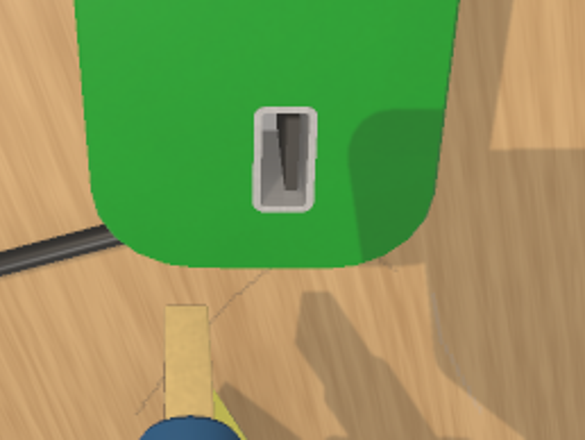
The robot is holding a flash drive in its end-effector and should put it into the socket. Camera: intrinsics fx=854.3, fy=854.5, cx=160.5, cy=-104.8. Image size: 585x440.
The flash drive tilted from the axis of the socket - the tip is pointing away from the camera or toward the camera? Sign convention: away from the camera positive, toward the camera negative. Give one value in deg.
-3
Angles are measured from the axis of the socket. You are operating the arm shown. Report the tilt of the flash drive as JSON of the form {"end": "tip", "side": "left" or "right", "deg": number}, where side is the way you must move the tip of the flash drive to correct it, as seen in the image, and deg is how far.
{"end": "tip", "side": "right", "deg": 2}
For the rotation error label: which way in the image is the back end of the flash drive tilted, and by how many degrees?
Right, 2°
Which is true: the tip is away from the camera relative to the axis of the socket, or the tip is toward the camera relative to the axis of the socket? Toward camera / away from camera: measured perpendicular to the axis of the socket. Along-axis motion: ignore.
Away
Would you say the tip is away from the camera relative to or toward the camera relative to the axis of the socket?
Away
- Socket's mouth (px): (284, 160)
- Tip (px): (185, 341)
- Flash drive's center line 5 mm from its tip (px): (187, 386)
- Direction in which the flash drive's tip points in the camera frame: [0.00, -0.46, 0.89]
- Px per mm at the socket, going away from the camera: 7.6
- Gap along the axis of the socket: 6.3 mm
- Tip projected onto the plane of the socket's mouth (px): (186, 291)
